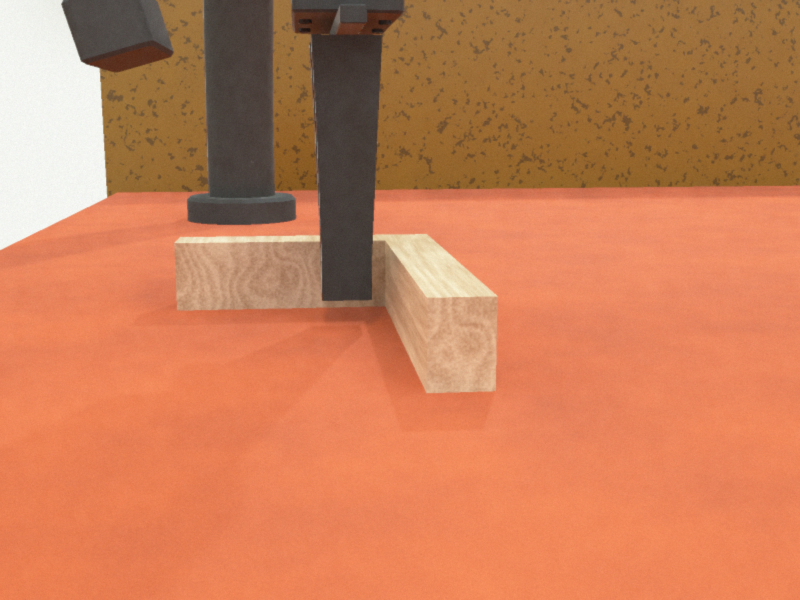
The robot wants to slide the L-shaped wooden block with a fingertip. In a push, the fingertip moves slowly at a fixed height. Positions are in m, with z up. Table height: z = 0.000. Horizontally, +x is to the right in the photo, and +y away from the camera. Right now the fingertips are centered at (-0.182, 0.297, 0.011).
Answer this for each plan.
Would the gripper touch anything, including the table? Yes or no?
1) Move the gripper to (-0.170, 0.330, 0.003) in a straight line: Yes
